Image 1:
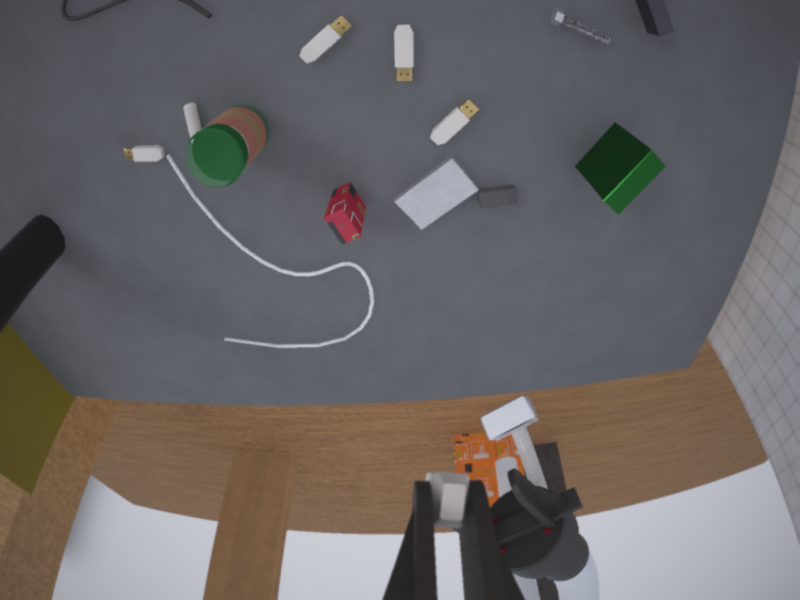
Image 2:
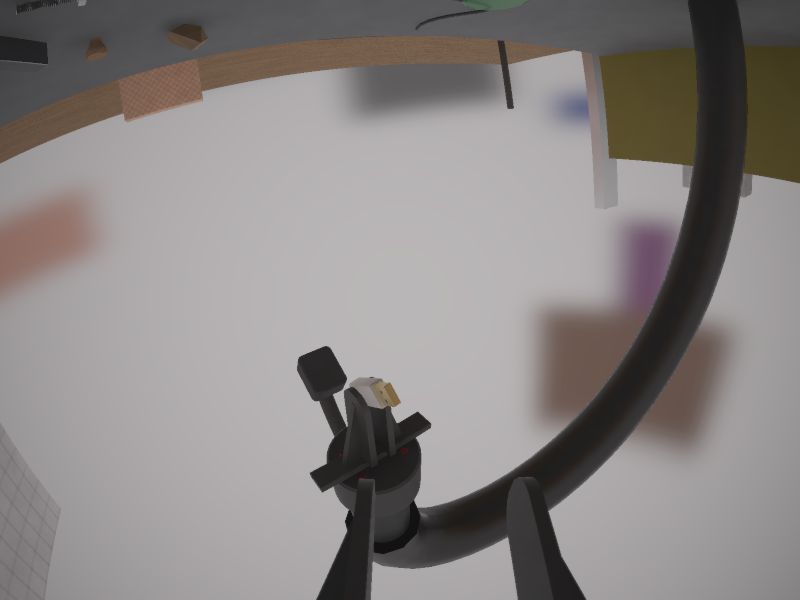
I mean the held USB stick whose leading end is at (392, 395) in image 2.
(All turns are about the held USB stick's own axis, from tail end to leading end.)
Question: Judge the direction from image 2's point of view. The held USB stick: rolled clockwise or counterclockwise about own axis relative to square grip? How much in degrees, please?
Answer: 6° counterclockwise
